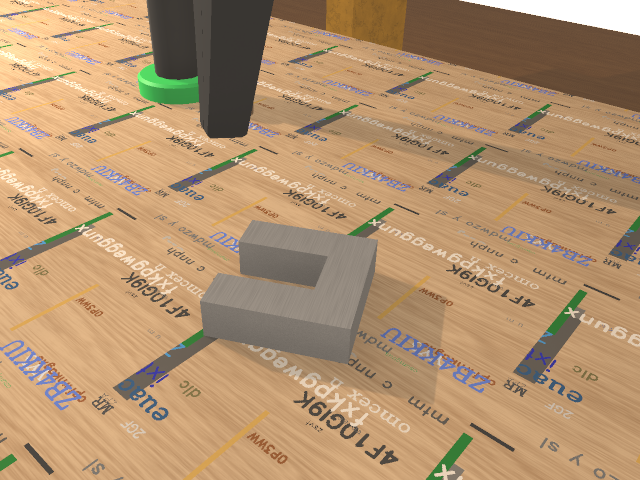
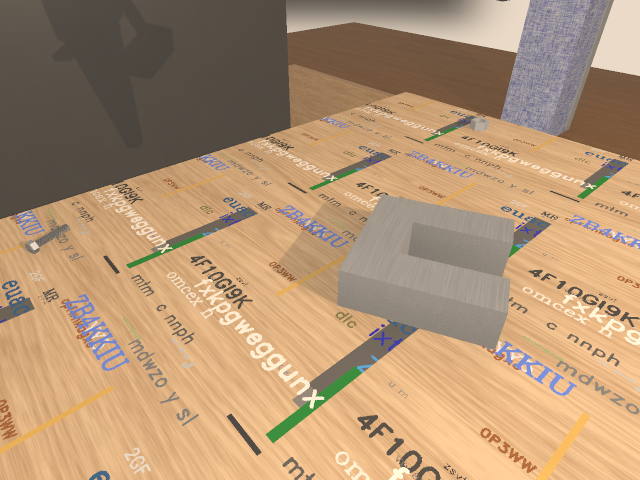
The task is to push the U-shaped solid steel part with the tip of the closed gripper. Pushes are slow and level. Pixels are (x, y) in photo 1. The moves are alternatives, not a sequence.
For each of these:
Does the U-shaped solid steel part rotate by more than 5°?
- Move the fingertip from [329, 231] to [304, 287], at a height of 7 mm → No.
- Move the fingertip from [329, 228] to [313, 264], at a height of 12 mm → No.
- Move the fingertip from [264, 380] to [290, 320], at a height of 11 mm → No.
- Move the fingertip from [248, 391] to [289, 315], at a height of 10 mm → No.
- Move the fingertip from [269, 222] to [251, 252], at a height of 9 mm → Yes.
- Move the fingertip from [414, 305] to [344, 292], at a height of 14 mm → No.
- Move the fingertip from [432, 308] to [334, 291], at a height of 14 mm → No.
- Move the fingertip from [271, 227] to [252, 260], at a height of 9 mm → Yes.
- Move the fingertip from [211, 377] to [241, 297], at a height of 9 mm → Yes.
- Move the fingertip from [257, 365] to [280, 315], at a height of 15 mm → No.
